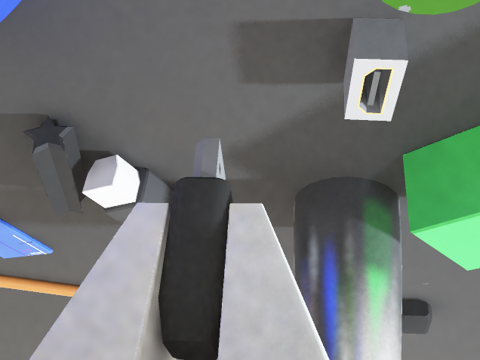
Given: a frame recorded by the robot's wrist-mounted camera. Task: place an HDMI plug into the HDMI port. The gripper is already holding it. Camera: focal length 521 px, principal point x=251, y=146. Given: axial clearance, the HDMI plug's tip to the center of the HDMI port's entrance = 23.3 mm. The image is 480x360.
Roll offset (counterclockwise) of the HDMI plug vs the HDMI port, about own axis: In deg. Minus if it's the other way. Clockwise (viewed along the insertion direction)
-0.7

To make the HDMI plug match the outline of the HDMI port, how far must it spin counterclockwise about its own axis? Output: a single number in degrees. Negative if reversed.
0.7

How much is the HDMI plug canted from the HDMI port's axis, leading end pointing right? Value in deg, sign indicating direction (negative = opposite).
-2.5

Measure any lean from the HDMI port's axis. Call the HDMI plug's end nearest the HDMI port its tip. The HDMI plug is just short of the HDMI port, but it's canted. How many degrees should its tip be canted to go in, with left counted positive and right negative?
-2.5°

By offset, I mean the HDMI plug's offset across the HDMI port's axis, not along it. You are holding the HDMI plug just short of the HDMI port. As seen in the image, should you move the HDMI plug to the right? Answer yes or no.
Yes

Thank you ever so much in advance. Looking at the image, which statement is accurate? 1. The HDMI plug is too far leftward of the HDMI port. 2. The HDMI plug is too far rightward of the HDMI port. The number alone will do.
1

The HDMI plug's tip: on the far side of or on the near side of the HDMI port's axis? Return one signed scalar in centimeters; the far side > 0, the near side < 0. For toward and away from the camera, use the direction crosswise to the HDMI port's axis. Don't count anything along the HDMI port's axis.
-0.6

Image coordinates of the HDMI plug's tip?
x=211, y=157

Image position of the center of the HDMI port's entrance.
x=373, y=92

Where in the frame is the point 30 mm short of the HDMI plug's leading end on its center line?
x=194, y=316

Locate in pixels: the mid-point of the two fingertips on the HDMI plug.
x=205, y=222

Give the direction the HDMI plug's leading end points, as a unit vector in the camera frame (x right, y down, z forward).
[0.04, -0.83, 0.56]

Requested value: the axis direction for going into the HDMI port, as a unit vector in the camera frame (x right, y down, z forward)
[0.09, -0.82, 0.56]

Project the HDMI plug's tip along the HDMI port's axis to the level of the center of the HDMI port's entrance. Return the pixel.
x=225, y=67

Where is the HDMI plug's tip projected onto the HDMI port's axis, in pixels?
x=379, y=183

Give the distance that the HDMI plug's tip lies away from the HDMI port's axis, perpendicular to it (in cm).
3.3 cm
